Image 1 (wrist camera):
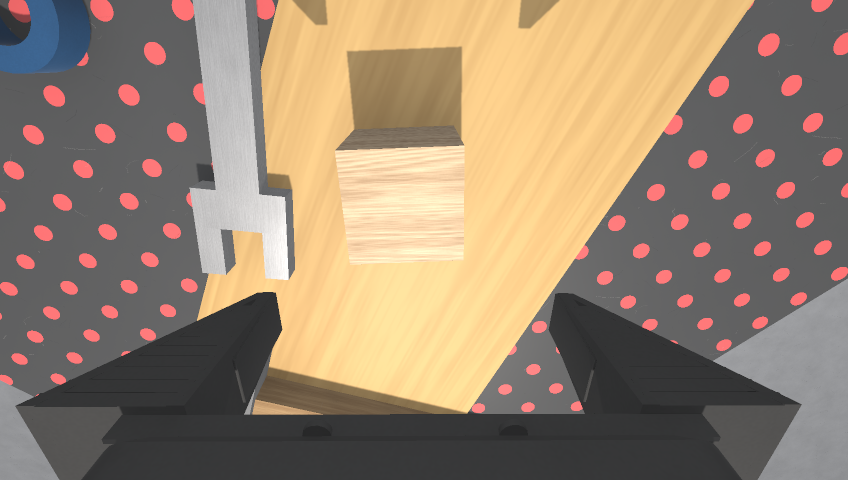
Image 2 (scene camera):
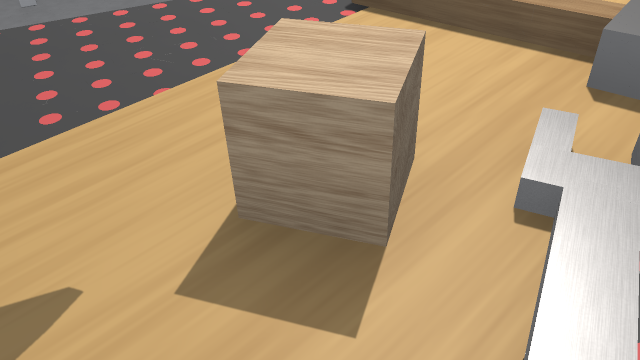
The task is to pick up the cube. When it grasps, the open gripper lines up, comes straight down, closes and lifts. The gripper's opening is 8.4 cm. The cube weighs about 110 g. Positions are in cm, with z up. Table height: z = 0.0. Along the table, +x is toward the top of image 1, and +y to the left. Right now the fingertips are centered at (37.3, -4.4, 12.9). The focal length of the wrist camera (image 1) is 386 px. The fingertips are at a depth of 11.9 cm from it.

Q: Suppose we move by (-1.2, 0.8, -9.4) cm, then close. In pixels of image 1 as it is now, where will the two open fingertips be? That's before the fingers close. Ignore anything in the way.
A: (324, 227) and (480, 228)

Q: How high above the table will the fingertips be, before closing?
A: 3.5 cm

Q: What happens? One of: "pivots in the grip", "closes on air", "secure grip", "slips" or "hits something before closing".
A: secure grip
